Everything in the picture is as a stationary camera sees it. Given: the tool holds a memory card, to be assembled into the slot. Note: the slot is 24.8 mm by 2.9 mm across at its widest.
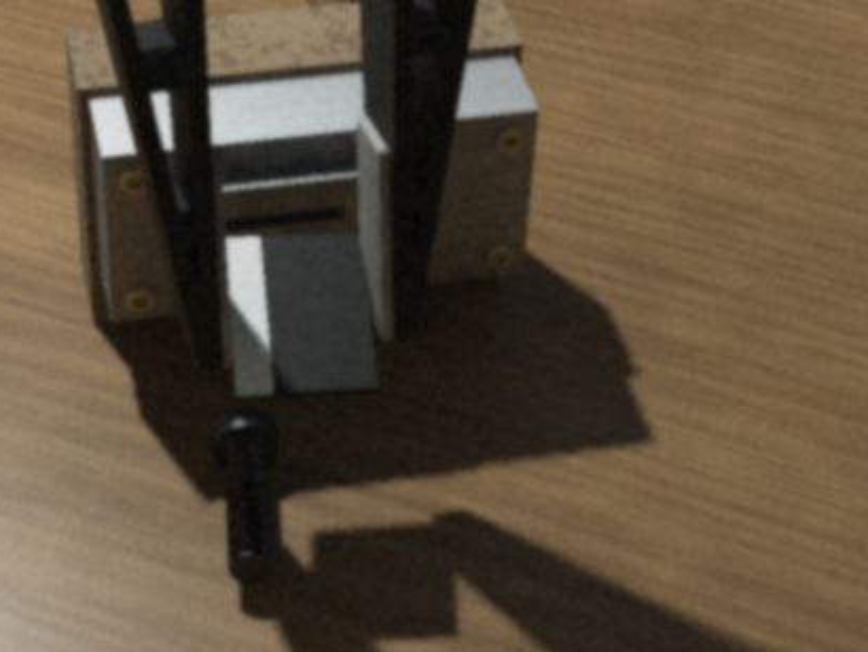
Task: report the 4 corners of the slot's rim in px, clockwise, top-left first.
(210, 221), (344, 205), (344, 218), (210, 233)

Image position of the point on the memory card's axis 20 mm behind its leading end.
(301, 334)

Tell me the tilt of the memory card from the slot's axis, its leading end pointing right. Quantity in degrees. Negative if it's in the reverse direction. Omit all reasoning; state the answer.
9.7

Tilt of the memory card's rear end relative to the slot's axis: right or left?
Left

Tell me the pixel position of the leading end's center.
(291, 238)

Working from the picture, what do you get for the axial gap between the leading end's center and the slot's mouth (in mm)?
12.4

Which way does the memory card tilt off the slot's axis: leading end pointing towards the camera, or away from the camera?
Towards

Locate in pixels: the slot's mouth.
(277, 219)

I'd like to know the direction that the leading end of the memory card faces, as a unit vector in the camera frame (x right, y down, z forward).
[-0.10, -0.84, 0.53]

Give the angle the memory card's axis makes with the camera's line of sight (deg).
56.1

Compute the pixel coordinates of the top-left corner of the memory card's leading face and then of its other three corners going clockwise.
(223, 237), (359, 231), (359, 238), (223, 244)

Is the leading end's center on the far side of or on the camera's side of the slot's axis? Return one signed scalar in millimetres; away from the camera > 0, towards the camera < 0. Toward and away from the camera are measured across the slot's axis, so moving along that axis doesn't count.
-5.2

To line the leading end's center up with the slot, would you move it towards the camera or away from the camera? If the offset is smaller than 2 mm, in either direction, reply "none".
Away

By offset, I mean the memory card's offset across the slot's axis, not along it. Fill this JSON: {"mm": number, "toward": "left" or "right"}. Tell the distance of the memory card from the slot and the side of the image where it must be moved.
{"mm": 1.4, "toward": "left"}

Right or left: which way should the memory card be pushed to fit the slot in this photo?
It should be pushed to the left.

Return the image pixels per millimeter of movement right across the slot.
5.5

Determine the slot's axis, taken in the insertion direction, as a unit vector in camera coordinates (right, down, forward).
[-0.21, -0.64, 0.74]

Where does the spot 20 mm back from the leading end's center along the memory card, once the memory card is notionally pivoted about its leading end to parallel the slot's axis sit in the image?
(314, 310)

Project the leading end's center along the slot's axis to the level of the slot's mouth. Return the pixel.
(278, 196)
